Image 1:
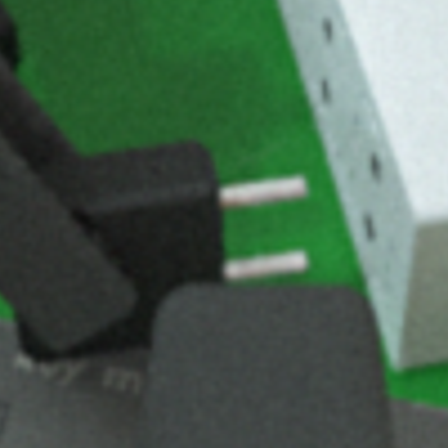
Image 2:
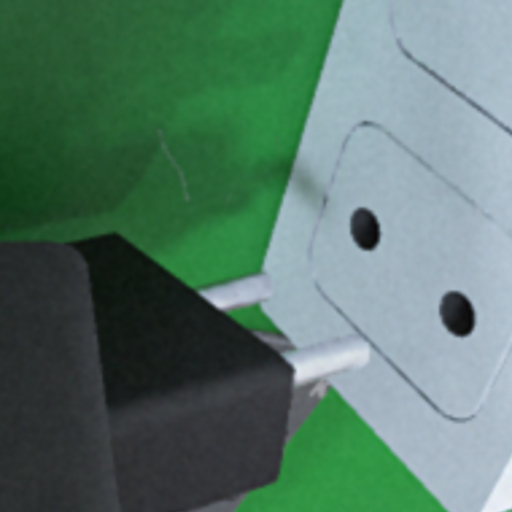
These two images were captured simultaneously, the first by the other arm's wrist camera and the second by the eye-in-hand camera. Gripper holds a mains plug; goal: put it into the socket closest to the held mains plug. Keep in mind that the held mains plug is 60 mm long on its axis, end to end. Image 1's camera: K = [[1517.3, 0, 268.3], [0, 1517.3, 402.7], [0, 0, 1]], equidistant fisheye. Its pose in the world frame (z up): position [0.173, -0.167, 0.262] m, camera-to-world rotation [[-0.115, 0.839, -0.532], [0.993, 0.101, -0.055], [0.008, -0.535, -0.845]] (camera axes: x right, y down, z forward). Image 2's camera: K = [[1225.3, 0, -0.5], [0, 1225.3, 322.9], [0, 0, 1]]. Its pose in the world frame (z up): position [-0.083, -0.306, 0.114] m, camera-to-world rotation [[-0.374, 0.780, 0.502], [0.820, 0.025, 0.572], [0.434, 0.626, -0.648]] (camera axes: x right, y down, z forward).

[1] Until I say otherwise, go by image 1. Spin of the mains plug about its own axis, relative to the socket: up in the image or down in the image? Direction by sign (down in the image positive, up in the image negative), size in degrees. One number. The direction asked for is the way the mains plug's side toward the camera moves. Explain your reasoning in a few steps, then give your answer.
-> Across its leading end, its midline runs from (304, 179) to (305, 269)
Matched to the socket, that would run from (307, 187) to (302, 261)
So it's rolled about 12° up in the image
Answer: -12
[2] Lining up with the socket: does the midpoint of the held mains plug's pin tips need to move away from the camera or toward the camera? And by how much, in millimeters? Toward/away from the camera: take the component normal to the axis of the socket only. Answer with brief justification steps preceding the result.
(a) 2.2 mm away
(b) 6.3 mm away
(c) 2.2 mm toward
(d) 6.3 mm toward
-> Image 1: leading end at (304, 225), socket at (372, 197)
Image 2: leading end at (310, 315), socket at (409, 270)
Let g be the gap along the axis, d the offset away from image 1's camera, and s the offset downward in image 1
s ≈ 3.4 mm
In image 1 it looks 14.1 mm out along the axis: 0.98 g + 0.2 d = 14.1
In image 2 it looks 2.4 mm across the axis (down is positive): -1.0 d + 0.06 s = 2.4
Solving: g = 14.8 mm, d = -2.2 mm
Answer: a
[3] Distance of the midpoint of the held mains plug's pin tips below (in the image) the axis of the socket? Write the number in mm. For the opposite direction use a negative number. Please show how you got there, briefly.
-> Leading end at (304, 225), socket at (372, 197)
Gap along the axis ≈ 14.9 mm
Pushed straight in, it lands at (377, 214)
Its miss has a component of 16.9 px down in the image
Scale that way ≈ 4.94 px/mm
Offset = 16.9 / 4.94 = 3.4 mm
Answer: 3.4
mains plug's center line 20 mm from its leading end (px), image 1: (206, 239)
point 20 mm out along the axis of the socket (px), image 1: (275, 212)
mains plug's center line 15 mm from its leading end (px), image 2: (217, 341)
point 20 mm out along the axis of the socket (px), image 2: (289, 302)
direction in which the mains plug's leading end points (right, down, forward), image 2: [0.89, -0.22, 0.40]
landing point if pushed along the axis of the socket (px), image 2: (398, 291)
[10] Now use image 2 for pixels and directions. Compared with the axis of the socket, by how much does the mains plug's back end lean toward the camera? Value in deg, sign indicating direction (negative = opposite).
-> 1
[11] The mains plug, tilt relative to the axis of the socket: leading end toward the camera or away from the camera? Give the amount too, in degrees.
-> 1° away
